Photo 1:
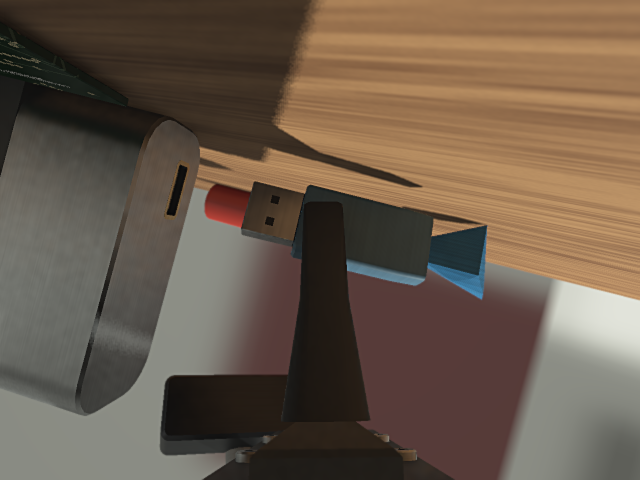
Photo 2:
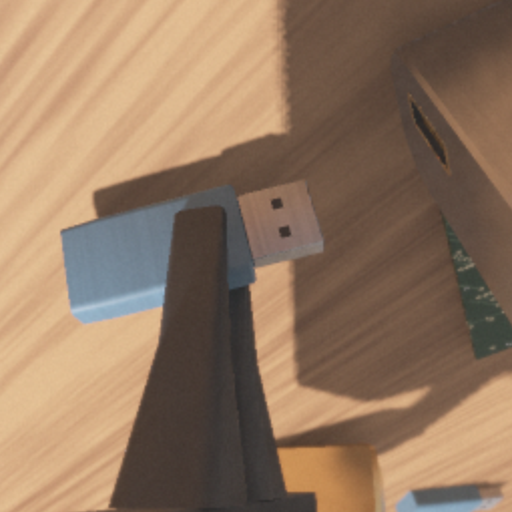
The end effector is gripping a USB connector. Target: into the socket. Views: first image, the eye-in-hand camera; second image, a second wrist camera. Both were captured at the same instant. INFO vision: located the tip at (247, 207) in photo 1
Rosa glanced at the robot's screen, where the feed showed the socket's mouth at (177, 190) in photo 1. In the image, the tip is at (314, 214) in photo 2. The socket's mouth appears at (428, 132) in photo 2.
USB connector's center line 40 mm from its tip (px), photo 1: (414, 248)
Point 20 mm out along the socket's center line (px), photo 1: (253, 211)
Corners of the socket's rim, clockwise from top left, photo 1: (179, 164), (187, 167), (174, 216), (165, 214)
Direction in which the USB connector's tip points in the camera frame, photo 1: [-0.97, -0.24, -0.09]
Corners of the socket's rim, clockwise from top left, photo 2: (409, 96), (444, 145), (448, 170), (414, 121)
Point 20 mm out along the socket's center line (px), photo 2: (305, 185)
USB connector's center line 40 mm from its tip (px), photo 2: (85, 273)
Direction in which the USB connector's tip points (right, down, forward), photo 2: [0.97, -0.25, -0.06]
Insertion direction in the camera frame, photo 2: [0.91, -0.38, -0.18]
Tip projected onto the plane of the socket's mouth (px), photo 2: (433, 165)
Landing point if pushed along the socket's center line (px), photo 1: (164, 185)
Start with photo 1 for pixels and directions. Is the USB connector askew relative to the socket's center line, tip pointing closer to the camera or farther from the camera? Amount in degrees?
Closer, 11°
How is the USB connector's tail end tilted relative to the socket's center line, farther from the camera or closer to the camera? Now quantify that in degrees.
Farther, 11°
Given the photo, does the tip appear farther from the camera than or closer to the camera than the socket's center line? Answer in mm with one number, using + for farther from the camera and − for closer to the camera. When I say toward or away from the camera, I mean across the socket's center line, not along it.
-7.5
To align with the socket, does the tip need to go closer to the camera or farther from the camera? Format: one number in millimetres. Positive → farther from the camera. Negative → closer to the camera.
7.5
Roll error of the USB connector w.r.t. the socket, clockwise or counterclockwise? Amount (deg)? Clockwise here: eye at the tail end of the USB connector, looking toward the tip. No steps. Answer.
Clockwise, 19°
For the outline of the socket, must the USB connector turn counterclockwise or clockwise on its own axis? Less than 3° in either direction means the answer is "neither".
Counterclockwise
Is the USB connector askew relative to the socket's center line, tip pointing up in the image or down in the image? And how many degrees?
Down, 1°
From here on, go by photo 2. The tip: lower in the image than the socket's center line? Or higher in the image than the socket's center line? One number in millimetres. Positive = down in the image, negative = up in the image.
5.0
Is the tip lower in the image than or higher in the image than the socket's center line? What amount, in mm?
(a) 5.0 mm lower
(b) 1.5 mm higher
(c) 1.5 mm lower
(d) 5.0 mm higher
a
